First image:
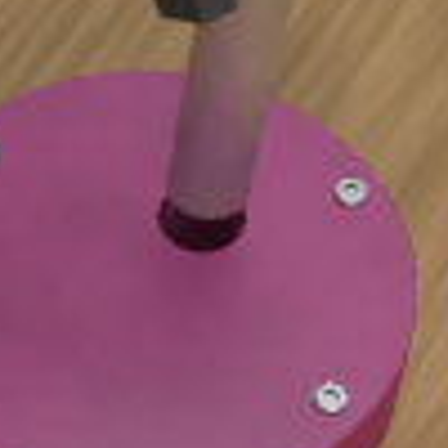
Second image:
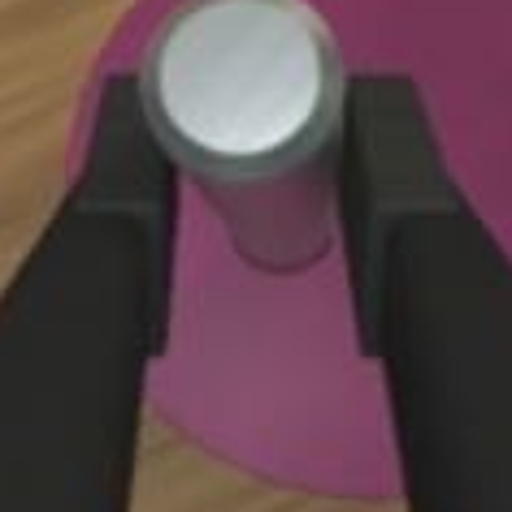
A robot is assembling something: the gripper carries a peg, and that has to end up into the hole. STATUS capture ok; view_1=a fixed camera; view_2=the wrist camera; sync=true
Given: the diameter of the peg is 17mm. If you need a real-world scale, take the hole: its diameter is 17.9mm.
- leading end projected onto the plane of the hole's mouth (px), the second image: [281, 220]
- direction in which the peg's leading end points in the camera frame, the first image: [-0.04, 0.52, 0.85]
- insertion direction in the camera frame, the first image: [0.03, 0.47, 0.88]

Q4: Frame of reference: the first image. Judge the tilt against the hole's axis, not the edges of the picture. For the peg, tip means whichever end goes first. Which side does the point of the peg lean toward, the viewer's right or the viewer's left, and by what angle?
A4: The viewer's left, 3°

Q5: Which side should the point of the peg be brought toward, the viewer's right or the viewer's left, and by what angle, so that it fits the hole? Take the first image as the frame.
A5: The viewer's right, 3°
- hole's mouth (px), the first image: [201, 217]
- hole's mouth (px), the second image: [281, 222]
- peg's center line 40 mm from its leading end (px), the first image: [236, 50]
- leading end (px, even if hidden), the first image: [205, 192]
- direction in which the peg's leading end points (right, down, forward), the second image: [0.13, 0.27, 0.95]
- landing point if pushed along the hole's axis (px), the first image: [202, 218]
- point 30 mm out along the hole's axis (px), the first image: [214, 121]

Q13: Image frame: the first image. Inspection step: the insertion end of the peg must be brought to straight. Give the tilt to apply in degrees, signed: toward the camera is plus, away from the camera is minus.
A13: -4°
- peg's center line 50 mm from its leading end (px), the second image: [267, 161]
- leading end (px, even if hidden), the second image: [283, 213]
